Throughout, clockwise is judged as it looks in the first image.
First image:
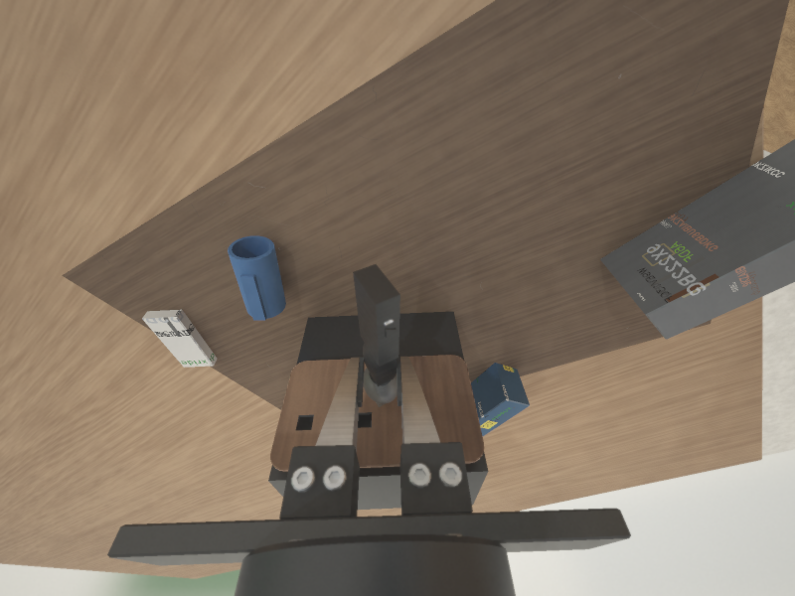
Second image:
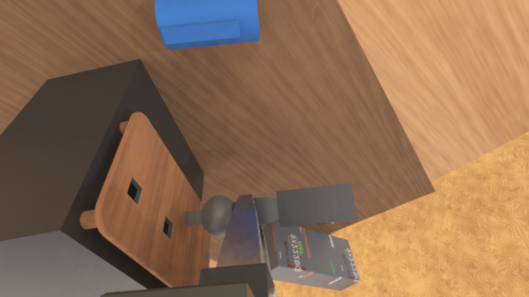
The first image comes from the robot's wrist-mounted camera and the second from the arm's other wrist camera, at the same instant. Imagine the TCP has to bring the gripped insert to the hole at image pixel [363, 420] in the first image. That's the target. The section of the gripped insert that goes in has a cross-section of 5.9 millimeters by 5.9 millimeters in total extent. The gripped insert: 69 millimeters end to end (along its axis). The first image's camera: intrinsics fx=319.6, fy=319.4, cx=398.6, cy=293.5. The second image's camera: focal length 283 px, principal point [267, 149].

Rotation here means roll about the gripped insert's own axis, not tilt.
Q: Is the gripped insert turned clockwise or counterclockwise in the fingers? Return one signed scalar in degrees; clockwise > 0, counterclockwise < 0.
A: -28.3

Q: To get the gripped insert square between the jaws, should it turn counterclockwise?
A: no
